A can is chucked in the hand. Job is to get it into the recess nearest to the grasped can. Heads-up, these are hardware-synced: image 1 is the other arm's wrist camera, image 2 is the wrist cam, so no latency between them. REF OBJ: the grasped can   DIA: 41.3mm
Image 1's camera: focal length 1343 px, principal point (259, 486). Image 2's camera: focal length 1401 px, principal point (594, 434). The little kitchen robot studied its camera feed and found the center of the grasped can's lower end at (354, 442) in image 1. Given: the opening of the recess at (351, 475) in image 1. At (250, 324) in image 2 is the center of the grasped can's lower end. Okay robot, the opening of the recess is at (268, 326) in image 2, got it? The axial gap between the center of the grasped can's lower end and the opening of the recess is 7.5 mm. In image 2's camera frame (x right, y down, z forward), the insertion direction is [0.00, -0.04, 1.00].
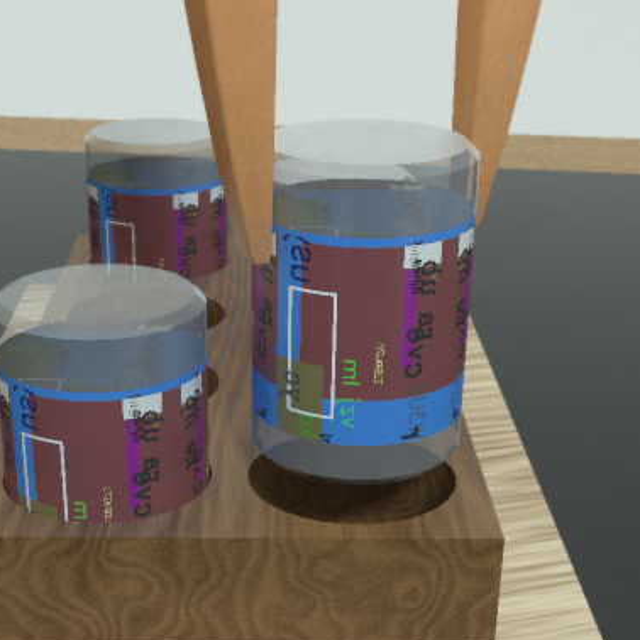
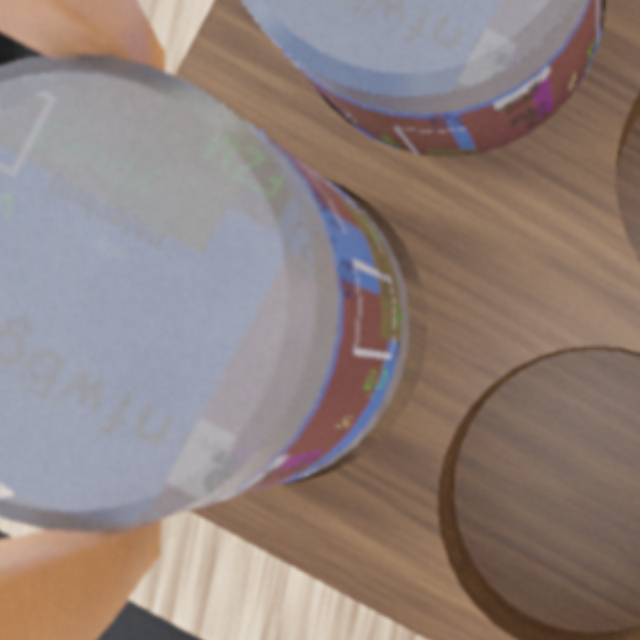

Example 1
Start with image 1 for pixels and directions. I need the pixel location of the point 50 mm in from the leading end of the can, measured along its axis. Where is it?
(363, 197)
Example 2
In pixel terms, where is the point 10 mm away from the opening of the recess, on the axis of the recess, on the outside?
(353, 430)
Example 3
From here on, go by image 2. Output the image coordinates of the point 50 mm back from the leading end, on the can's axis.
(112, 300)
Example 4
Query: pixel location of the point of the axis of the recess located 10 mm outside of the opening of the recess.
(250, 323)
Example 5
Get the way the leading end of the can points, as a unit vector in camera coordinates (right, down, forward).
[0.01, -0.03, 1.00]
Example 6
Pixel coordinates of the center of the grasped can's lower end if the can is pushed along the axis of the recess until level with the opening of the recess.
(264, 326)
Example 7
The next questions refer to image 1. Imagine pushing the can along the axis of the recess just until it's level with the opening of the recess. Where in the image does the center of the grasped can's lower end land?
(353, 476)
